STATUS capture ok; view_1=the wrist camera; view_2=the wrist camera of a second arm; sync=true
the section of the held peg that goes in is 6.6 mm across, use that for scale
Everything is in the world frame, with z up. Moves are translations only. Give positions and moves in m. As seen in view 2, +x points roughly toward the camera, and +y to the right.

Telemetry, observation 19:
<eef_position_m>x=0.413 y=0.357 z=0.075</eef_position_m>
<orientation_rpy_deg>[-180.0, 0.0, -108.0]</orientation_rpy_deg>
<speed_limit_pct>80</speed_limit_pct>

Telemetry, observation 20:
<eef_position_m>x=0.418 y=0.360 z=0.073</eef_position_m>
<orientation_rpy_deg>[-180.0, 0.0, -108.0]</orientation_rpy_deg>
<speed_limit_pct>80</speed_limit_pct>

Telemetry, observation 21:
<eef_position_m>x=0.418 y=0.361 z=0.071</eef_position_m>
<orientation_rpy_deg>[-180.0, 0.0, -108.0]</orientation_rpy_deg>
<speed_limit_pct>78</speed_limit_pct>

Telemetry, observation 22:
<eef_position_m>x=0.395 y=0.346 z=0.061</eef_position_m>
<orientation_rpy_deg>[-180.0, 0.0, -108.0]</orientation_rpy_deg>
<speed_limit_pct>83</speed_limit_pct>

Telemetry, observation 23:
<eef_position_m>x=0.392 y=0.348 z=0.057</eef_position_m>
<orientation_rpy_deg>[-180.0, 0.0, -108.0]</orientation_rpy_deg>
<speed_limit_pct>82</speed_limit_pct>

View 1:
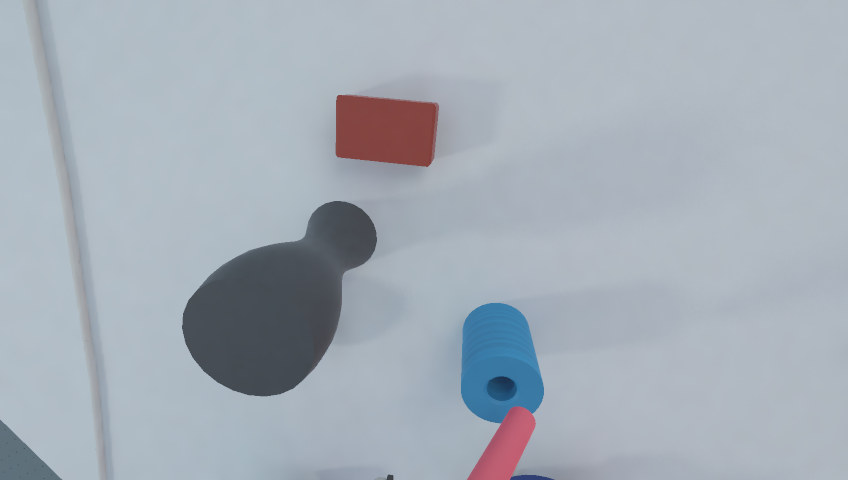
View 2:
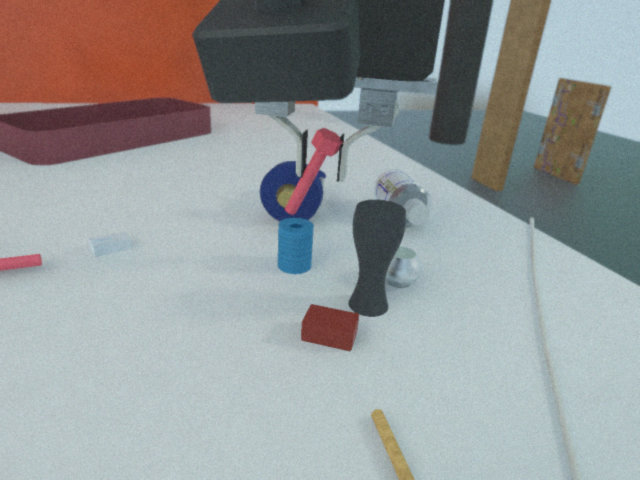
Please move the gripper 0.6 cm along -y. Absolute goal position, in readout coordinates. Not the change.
x=0.392 y=0.342 z=0.057
